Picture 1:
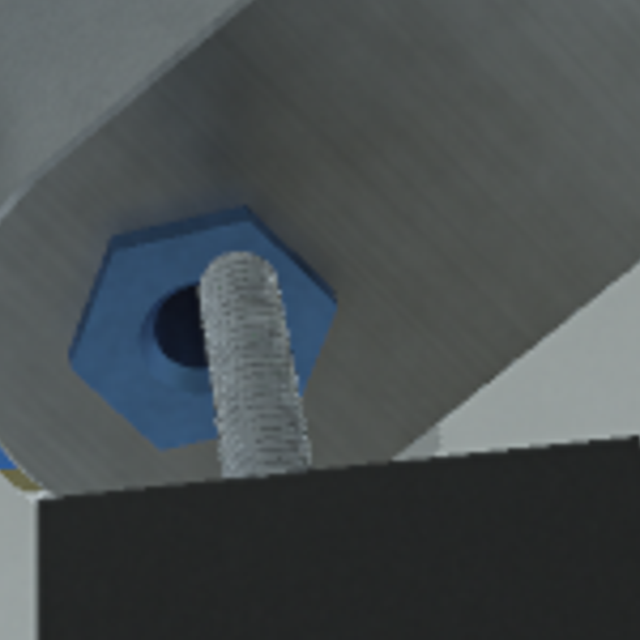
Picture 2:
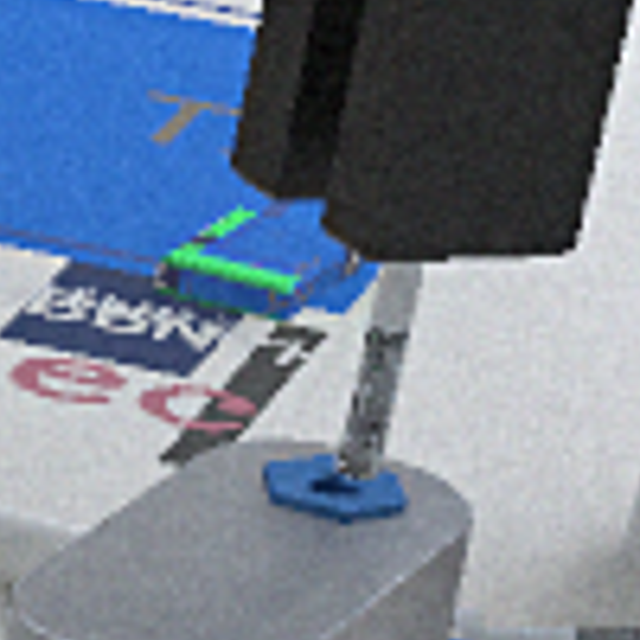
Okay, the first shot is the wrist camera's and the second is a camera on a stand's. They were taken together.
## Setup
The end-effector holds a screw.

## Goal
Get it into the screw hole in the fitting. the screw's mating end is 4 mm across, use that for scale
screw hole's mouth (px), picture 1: [204, 337]
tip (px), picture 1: [238, 285]
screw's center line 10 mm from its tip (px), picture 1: [262, 435]
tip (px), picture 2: [357, 472]
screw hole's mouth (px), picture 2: [335, 482]
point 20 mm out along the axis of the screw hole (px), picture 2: [374, 277]
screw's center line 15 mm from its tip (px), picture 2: [391, 316]
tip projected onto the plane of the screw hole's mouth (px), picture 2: [350, 506]
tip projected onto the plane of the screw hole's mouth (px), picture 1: [229, 240]
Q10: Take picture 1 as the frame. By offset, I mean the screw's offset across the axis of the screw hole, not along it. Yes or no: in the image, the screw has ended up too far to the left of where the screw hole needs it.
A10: No
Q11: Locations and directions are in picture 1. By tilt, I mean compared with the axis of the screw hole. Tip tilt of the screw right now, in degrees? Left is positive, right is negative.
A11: -1.8°
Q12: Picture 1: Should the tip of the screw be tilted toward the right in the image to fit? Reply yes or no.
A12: no
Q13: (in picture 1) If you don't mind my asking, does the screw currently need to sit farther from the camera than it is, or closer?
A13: farther
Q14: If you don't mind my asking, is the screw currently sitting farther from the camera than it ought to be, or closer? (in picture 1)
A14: closer
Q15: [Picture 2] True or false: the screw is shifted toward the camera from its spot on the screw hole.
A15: True
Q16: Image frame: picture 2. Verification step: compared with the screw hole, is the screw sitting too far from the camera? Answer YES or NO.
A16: NO
